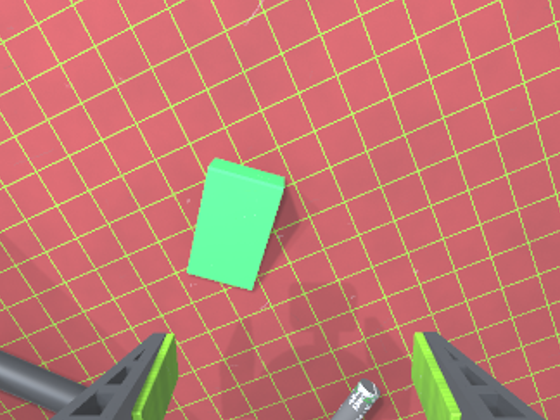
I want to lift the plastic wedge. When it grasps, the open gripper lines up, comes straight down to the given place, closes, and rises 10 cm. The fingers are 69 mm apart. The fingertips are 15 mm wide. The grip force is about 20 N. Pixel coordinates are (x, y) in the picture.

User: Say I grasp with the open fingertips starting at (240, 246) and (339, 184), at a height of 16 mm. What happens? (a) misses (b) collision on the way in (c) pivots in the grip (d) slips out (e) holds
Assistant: d
